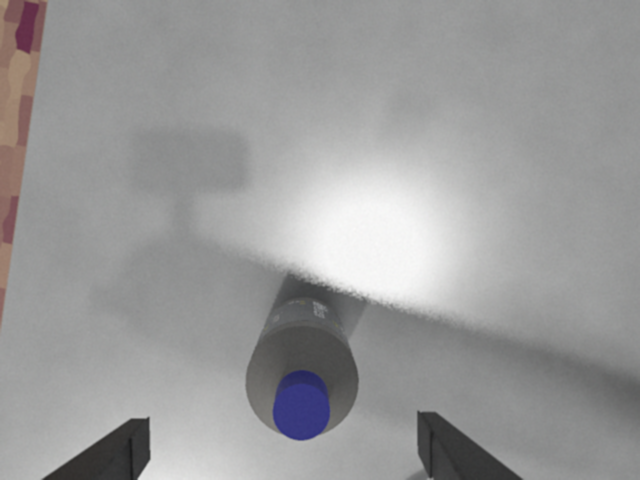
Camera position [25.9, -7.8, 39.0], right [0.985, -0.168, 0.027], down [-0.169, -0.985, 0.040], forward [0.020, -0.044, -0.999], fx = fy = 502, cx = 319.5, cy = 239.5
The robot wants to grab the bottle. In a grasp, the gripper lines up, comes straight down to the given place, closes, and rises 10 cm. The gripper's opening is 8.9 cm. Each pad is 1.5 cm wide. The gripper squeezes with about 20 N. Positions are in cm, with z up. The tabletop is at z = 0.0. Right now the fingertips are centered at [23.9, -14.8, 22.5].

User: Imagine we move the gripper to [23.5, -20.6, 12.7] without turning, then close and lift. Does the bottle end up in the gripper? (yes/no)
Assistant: no
